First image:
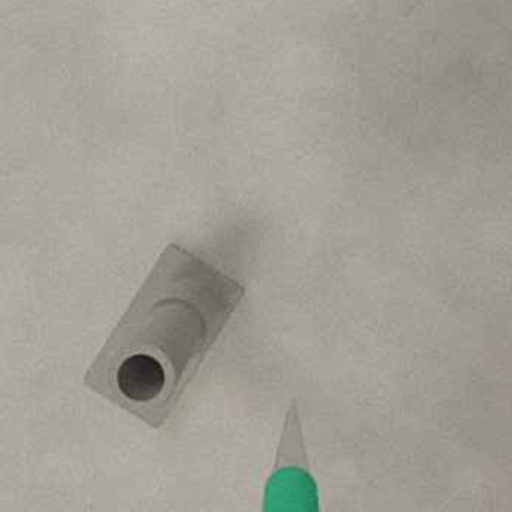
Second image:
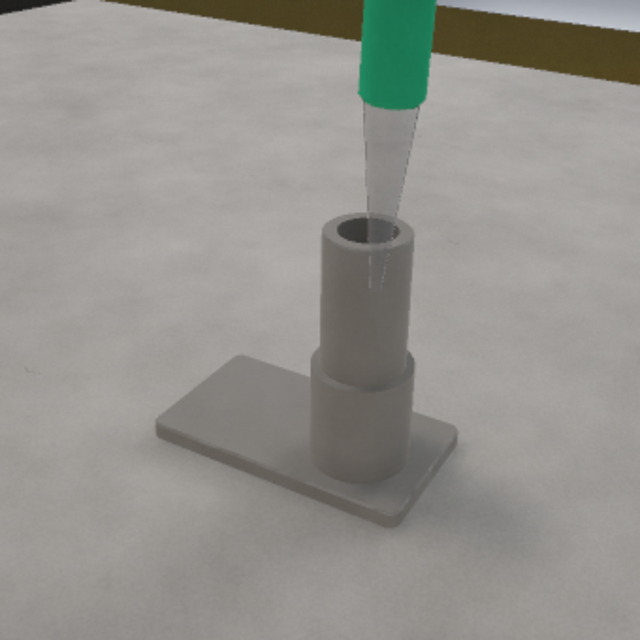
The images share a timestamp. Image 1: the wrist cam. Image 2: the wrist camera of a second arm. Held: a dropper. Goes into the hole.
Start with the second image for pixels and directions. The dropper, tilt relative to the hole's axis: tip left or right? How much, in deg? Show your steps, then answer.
Tip at (375, 289)
30 mm back along its center line: (391, 110)
If it were straight, that would be at (383, 110)
The difference has a component of 7.2 px right
At about 6.77 px/mm, that's 7.2 / 6.77 = 1.1 mm
Its rear end leans asin(1.1 / 30) = 2° that way, so its tip points left
=> 2° left

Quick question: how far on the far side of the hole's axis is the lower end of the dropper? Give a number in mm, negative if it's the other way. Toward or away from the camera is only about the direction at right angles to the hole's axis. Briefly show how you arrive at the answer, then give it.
The second image: tip at (375, 289), hole at (368, 230)
The first image: tip at (292, 403), hole at (140, 377)
Let g be the gap along the axis, d the offset away from the second image's camera, and s the offset to the right in the second image
s ≈ 1.8 mm
In the second image it looks -9.6 mm out along the axis: 0.91 g + 0.41 d = -9.6
In the first image it looks 35.6 mm across the axis (right is positive): -0.88 d - 0.48 s = 35.6
Solving: g = 8.1 mm, d = -41.4 mm
=> -41.4

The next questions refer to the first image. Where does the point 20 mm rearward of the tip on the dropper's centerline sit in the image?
(291, 451)

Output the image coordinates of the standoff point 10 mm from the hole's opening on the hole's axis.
(127, 397)

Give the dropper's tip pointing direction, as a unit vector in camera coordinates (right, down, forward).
[0.01, 0.02, 1.00]

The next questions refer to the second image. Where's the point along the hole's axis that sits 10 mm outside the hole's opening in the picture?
(370, 185)

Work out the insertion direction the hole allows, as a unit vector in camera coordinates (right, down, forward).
[-0.04, 0.90, 0.43]

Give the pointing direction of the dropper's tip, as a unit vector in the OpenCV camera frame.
[-0.08, 0.90, 0.42]

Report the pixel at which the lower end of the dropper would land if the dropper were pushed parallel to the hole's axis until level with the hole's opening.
(373, 334)

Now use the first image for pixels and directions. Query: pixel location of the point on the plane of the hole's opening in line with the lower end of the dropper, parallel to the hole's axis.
(292, 386)

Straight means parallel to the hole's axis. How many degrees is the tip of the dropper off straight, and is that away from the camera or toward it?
2°, away from the camera
